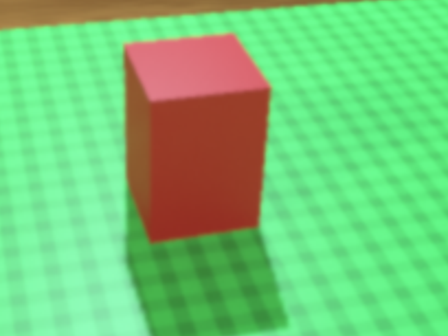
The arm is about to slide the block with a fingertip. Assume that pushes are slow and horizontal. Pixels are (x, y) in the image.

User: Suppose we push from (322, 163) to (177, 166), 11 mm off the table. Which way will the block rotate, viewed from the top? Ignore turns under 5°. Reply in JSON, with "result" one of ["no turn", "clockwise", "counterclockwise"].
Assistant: {"result": "counterclockwise"}
